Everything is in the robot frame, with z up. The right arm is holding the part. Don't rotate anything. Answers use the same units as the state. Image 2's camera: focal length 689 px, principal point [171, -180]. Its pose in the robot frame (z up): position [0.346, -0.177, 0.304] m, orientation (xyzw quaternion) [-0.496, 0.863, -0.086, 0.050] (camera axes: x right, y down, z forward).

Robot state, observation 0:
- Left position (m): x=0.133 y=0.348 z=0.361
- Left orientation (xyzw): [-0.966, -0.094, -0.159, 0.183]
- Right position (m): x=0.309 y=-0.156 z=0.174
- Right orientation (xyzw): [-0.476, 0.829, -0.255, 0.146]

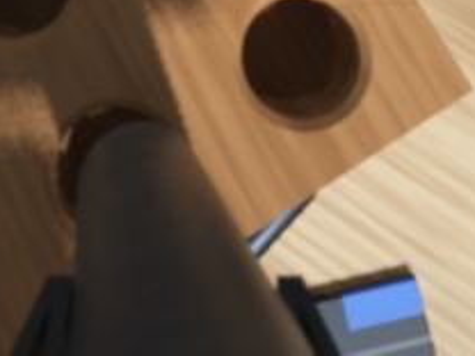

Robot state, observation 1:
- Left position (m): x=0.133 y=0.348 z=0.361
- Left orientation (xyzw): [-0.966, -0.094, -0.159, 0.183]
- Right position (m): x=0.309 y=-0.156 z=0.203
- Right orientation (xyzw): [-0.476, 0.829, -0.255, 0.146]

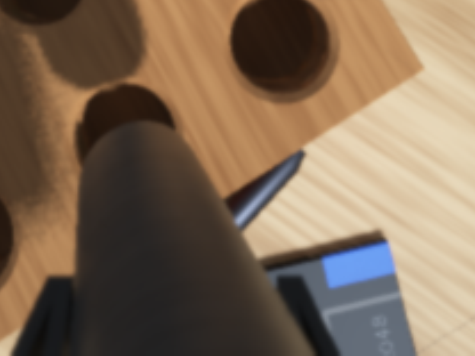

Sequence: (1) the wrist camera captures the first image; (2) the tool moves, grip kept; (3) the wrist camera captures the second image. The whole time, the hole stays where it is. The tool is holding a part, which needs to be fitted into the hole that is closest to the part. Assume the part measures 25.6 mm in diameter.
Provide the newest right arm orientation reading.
[-0.476, 0.829, -0.255, 0.146]

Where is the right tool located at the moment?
x=0.309 y=-0.156 z=0.203

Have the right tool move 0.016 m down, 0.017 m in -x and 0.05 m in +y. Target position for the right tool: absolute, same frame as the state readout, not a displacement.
x=0.292 y=-0.106 z=0.187
